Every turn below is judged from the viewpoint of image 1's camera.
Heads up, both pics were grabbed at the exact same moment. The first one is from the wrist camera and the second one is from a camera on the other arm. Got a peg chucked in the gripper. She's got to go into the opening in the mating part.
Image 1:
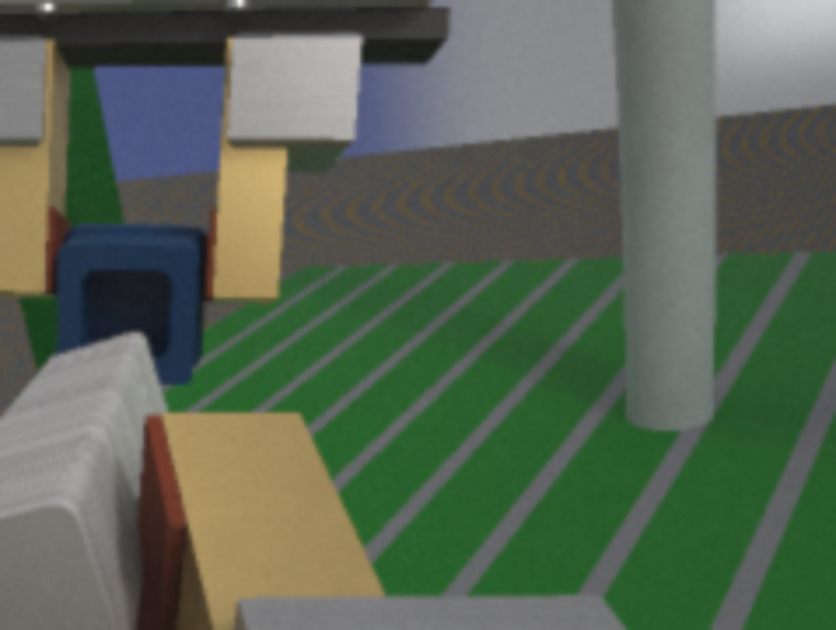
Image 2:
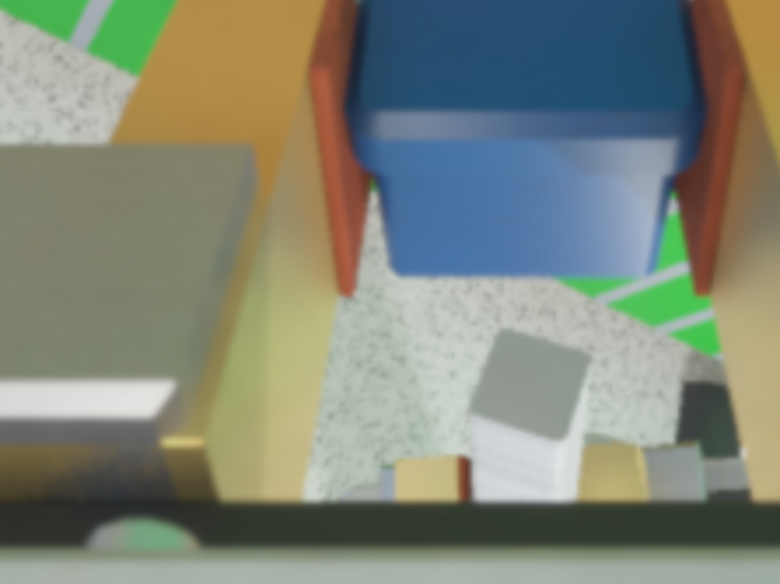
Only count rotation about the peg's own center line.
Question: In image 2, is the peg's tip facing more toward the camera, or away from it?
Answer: toward
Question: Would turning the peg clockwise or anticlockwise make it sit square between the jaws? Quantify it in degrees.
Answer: clockwise, 18°
